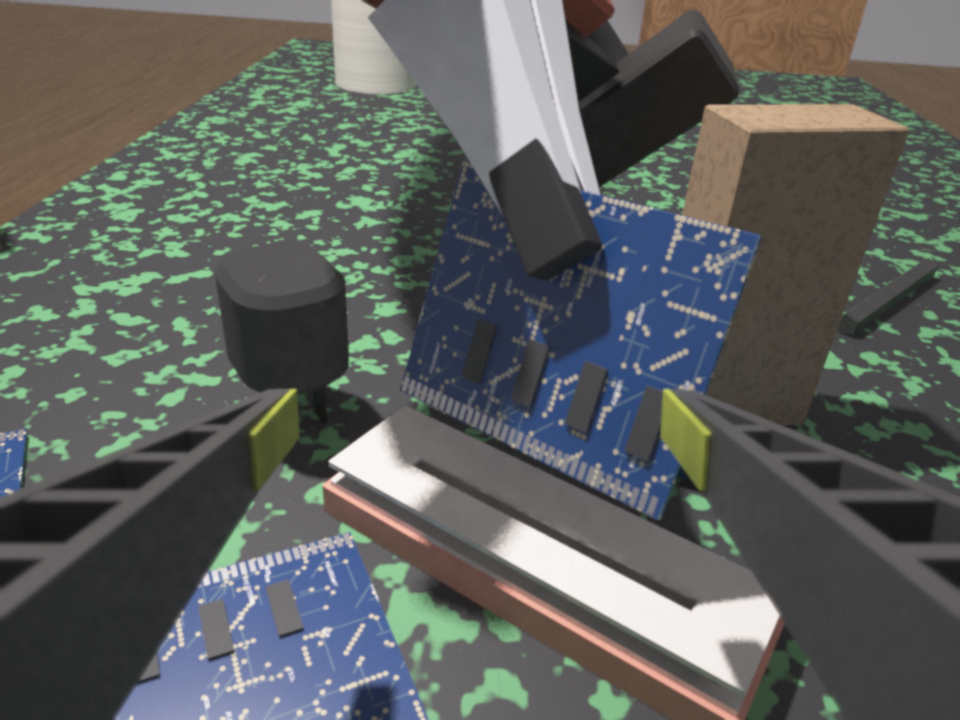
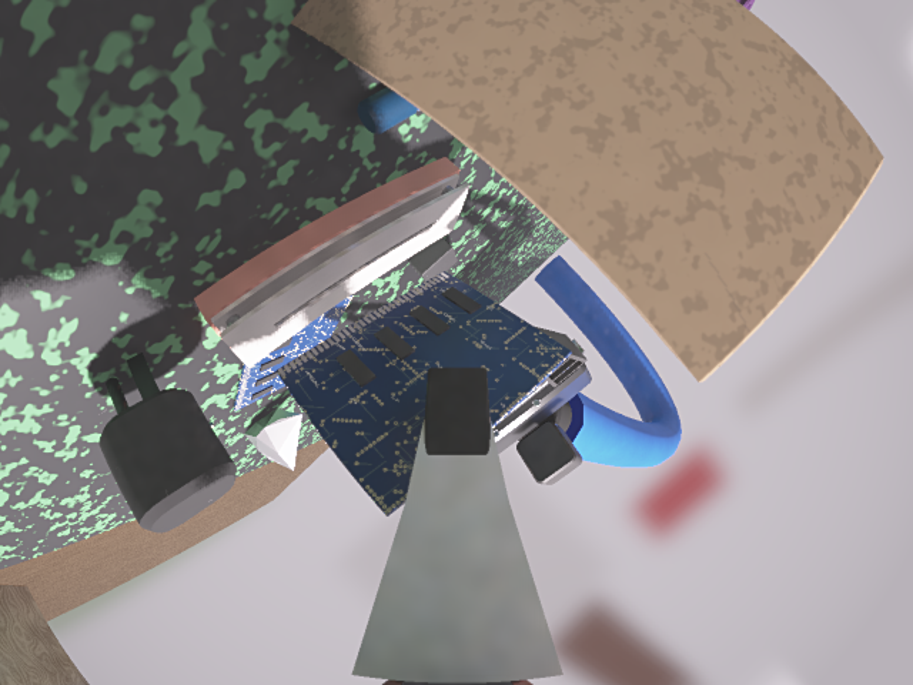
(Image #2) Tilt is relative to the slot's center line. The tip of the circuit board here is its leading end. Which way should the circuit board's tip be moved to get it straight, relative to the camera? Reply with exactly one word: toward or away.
toward
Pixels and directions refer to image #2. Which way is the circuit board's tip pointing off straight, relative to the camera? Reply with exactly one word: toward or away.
away
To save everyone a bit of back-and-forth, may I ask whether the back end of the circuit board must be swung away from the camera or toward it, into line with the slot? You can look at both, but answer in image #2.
Away
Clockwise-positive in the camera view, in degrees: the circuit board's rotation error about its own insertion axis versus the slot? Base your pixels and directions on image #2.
6°
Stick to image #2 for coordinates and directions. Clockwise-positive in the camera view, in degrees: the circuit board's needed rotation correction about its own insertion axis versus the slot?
-6°
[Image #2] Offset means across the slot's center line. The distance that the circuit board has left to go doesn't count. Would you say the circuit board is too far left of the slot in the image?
Yes
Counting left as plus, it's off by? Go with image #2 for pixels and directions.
8 mm
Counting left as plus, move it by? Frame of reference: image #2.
-8 mm
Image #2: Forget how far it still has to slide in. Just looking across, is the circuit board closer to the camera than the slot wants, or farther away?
closer
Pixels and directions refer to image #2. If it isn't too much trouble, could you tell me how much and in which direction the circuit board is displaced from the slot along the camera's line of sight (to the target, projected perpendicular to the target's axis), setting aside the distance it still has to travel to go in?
4 mm toward the camera
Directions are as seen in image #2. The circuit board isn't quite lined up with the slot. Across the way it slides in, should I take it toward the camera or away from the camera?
away
